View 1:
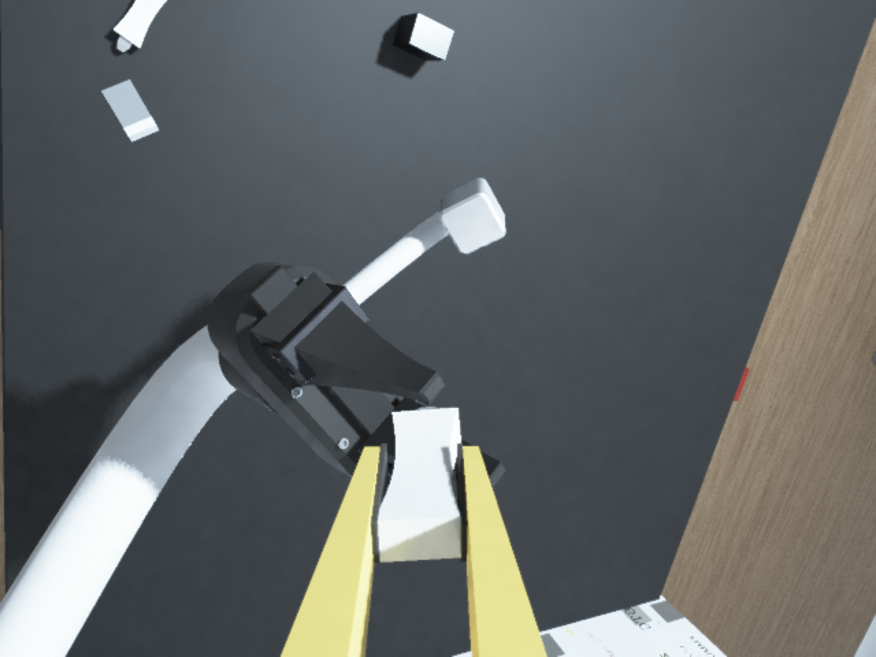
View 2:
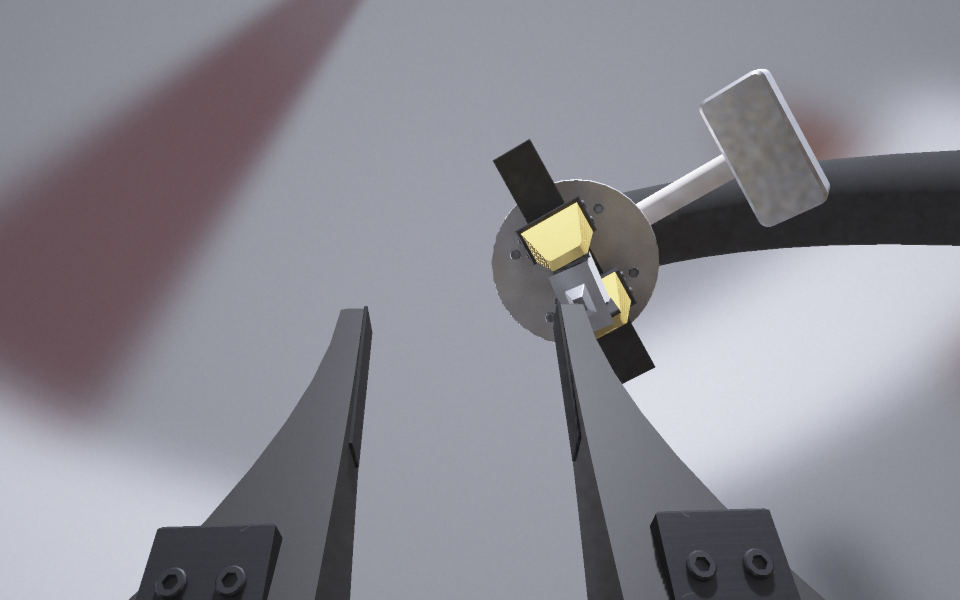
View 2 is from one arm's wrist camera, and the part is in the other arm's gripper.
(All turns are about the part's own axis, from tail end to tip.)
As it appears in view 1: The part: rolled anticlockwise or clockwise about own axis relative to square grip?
Anticlockwise

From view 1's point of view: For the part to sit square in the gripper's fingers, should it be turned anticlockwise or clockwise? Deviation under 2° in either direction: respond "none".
Clockwise

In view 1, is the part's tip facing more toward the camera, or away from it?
Away

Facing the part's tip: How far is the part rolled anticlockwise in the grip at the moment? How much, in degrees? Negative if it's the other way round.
-5

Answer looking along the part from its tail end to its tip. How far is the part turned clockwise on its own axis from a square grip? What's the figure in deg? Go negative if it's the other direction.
-5
